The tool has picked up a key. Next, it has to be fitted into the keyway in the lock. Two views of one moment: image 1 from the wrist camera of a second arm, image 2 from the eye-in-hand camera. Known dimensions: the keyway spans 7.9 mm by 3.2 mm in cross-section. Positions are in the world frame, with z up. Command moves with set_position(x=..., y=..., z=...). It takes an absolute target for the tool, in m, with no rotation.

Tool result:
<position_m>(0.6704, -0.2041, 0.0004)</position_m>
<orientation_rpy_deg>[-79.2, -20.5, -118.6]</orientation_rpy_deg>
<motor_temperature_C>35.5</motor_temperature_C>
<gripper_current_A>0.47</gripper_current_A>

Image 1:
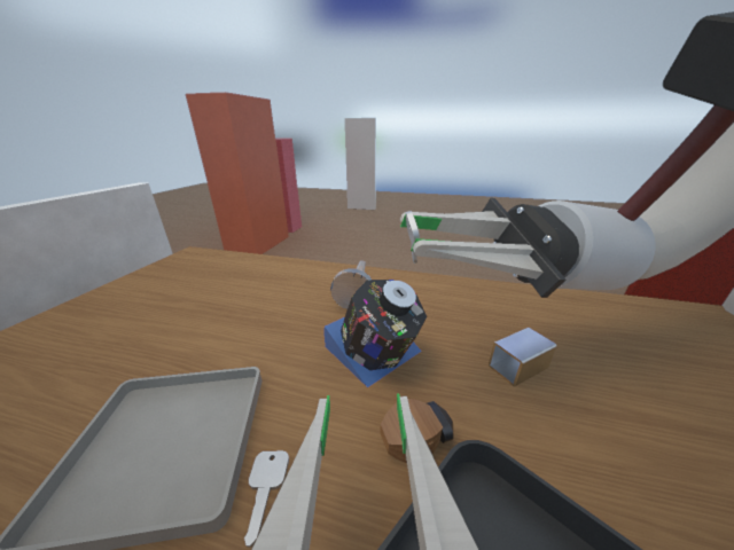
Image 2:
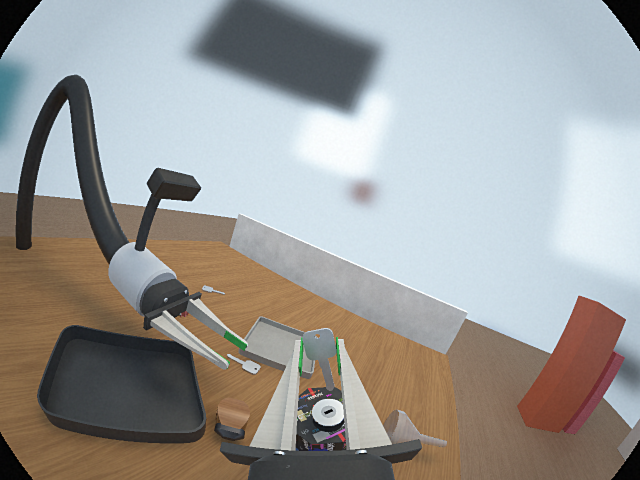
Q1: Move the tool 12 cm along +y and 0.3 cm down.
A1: set_position(x=0.6704, y=-0.0841, z=-0.0026)
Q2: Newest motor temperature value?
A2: 35.5 C
